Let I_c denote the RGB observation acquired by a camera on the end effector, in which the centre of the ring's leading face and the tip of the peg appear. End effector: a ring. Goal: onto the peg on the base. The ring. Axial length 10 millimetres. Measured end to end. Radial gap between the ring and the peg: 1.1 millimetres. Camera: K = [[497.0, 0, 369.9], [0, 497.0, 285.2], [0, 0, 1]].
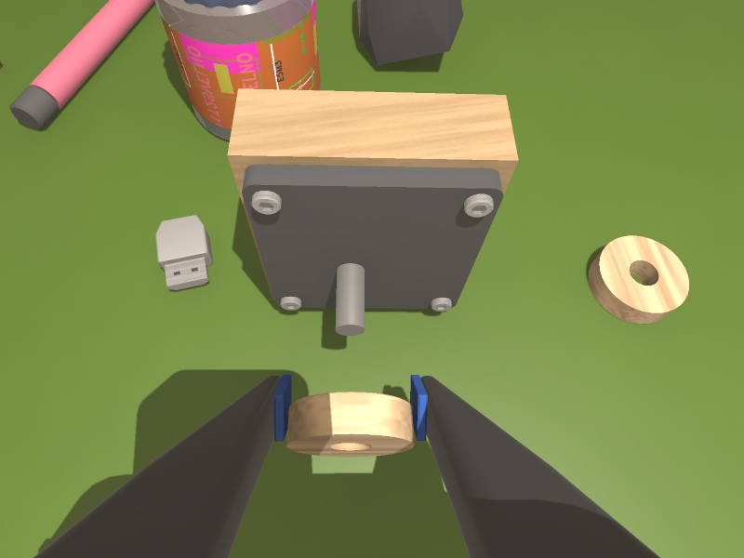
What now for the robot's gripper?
It's lined up and straight, so push it straight on.
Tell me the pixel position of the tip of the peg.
[350, 330]
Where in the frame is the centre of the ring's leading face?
[351, 408]
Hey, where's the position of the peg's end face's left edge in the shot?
[335, 330]
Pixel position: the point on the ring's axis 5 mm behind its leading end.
[350, 427]
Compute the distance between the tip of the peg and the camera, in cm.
14.1 cm
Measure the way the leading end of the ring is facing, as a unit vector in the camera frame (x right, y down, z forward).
[-0.01, -0.88, 0.47]
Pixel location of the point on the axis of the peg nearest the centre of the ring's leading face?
[349, 407]
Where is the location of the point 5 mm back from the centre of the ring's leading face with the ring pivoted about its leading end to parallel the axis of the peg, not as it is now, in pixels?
[350, 427]
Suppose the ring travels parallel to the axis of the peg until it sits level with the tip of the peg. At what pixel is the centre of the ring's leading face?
[351, 331]
